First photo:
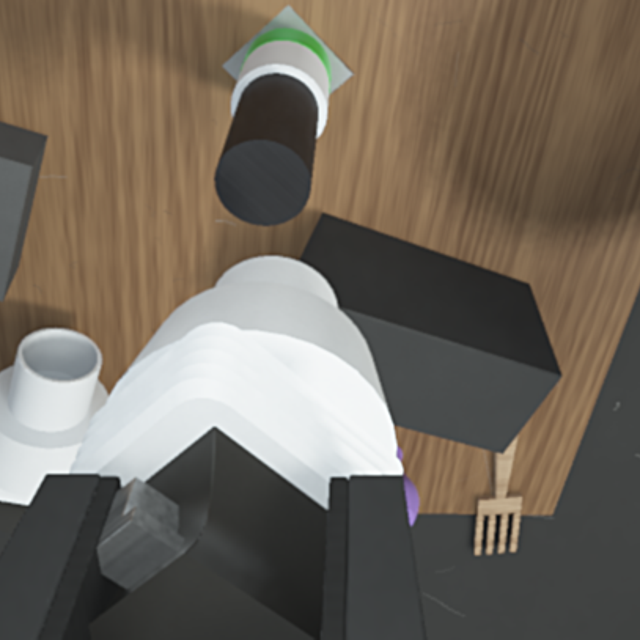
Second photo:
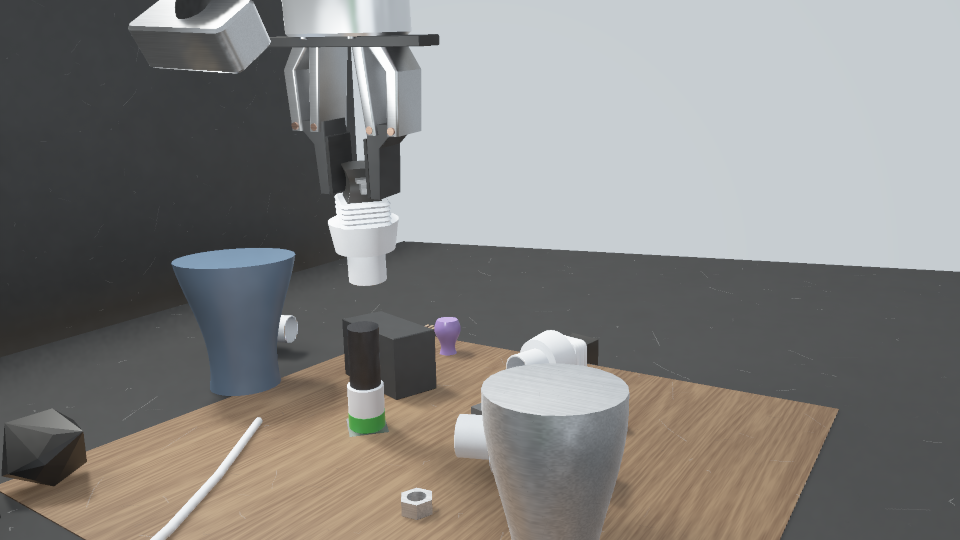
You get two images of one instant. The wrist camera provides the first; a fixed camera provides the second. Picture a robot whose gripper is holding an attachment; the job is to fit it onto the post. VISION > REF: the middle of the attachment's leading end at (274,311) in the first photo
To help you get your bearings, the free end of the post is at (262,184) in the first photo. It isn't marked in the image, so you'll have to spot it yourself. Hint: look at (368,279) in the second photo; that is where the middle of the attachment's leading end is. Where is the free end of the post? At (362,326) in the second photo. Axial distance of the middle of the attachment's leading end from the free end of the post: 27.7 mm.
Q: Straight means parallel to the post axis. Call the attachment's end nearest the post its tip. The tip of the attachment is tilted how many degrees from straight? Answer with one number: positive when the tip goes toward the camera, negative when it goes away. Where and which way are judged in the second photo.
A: -3°
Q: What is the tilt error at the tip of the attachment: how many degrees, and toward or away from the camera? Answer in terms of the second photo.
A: 3° away from the camera
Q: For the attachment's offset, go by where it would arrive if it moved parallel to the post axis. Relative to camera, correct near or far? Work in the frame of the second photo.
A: Near
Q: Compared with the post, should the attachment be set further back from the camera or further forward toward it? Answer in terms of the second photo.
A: Further forward
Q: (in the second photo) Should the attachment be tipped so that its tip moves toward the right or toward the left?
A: Its tip should move toward the left.
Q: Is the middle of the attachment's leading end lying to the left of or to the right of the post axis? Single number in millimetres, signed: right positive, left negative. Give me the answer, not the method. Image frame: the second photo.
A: +4.8
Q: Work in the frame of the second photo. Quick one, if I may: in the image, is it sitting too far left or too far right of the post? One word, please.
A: right
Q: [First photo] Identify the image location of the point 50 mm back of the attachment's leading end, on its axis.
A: (241,496)
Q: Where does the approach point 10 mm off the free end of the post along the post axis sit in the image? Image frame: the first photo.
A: (258,206)
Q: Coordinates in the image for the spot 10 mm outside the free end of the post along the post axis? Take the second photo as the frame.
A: (362,312)
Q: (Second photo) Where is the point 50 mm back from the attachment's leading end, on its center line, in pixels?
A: (362,205)
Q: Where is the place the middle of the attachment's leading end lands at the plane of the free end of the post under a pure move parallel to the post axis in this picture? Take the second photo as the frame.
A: (369,319)
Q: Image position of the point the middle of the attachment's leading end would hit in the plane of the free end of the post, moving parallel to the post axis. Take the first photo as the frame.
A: (285,239)
